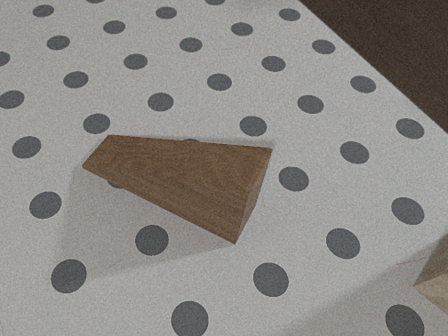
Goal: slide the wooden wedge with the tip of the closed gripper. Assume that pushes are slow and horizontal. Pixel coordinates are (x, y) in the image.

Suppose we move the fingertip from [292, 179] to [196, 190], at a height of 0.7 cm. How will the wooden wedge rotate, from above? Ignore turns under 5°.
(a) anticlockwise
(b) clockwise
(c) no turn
b
